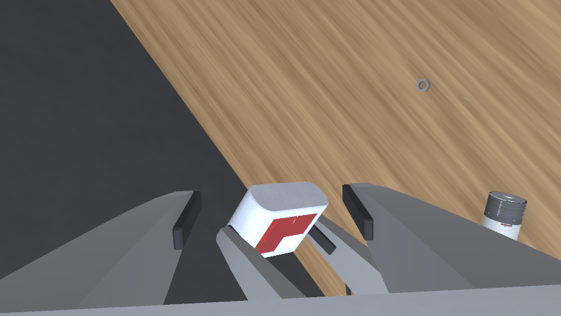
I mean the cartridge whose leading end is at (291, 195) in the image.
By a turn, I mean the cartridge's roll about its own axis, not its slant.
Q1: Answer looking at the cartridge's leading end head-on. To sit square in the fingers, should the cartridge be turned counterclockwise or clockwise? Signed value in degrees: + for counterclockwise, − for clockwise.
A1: 12.5

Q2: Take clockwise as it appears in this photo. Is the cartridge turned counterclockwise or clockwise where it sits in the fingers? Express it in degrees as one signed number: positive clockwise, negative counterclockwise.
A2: 12.5
